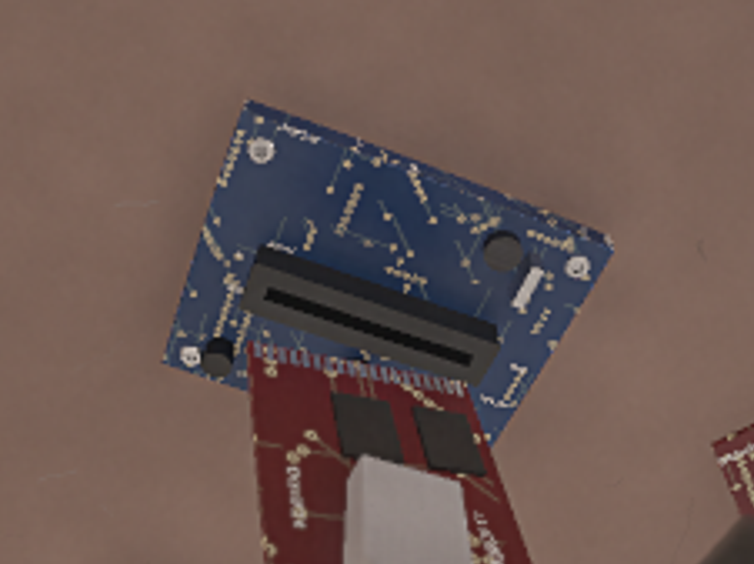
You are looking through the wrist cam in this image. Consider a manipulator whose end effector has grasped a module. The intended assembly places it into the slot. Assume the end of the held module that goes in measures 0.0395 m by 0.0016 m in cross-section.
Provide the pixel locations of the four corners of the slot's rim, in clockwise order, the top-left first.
(268, 286), (474, 355), (468, 367), (263, 299)
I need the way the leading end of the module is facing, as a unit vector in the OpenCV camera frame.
[-0.18, -0.58, 0.79]
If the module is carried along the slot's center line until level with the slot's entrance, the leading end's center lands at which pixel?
(362, 316)
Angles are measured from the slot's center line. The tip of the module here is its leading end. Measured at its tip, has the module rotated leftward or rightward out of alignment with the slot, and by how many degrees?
Leftward, 11°
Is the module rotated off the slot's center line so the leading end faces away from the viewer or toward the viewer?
toward
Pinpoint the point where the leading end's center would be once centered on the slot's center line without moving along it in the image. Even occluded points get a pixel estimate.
(369, 378)
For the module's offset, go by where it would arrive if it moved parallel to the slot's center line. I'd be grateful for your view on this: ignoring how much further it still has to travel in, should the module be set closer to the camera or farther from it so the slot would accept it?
farther
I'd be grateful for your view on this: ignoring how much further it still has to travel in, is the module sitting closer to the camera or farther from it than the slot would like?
closer
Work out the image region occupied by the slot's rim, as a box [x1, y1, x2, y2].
[263, 286, 474, 367]
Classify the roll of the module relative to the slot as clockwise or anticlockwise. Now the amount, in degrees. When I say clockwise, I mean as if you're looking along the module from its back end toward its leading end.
0°
